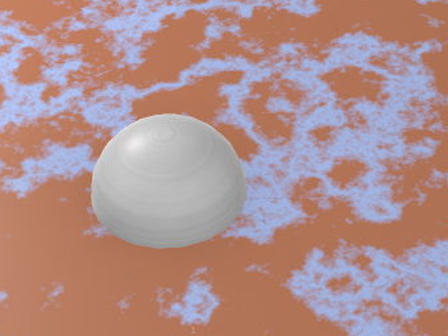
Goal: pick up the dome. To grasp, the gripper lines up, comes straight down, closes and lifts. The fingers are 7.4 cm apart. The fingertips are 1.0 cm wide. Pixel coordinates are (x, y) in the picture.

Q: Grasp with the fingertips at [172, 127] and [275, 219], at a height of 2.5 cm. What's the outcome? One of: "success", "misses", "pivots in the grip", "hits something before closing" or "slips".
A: hits something before closing
